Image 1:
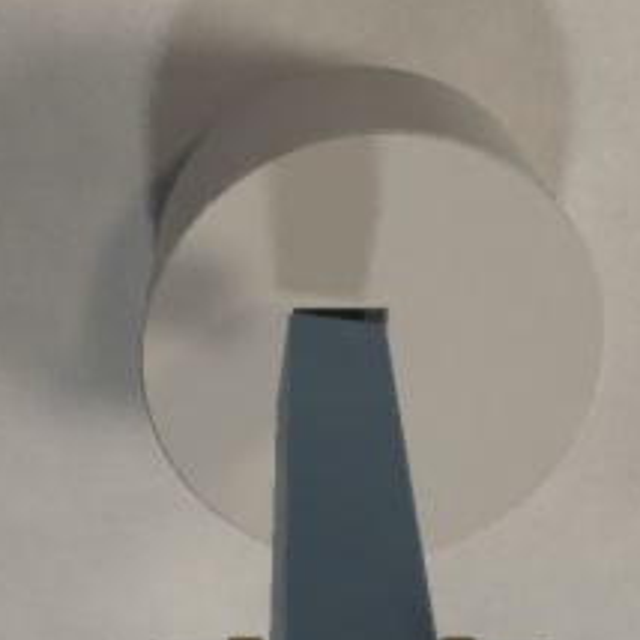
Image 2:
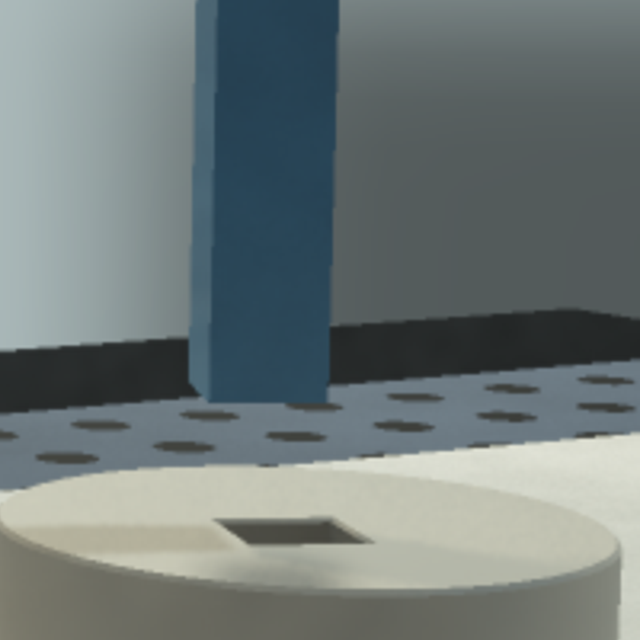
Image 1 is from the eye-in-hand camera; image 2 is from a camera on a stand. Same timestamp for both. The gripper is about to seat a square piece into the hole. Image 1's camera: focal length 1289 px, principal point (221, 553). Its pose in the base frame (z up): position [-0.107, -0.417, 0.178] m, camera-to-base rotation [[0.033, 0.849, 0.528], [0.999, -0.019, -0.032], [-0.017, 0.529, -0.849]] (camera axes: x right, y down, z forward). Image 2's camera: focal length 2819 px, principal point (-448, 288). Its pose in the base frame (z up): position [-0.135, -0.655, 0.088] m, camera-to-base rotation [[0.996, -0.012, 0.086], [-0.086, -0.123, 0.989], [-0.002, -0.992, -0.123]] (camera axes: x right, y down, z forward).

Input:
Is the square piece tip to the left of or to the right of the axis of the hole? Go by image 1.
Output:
Left
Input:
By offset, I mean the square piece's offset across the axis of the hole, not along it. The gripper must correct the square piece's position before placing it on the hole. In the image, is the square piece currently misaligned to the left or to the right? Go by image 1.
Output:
To the left
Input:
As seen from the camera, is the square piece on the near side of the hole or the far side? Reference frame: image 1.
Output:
near
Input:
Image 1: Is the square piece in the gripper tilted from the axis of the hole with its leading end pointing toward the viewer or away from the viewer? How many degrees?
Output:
Away, 1 degree
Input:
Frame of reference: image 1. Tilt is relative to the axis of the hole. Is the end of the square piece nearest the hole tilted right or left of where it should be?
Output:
right
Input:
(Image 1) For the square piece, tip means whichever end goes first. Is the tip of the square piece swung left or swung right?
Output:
It's swung right.
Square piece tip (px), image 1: (330, 363)
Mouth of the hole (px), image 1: (337, 352)
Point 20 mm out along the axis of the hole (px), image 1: (348, 426)
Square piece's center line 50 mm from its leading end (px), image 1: (345, 616)
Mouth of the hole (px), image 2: (292, 531)
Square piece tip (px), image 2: (256, 392)
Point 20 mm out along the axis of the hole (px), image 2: (299, 315)
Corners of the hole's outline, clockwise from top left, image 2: (216, 519), (331, 518), (371, 542), (252, 544)
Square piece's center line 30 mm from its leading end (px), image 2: (264, 60)
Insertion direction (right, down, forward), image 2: [0.00, 0.99, 0.12]
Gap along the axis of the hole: 13.3 mm
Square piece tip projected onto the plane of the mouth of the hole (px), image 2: (252, 535)
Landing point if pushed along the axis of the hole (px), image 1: (324, 318)
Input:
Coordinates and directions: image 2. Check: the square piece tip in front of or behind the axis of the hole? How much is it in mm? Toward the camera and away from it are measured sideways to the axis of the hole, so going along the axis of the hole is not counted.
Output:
In front, 3.0 mm
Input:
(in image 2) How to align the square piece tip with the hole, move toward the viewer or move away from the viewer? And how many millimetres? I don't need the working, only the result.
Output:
Away, 3.0 mm
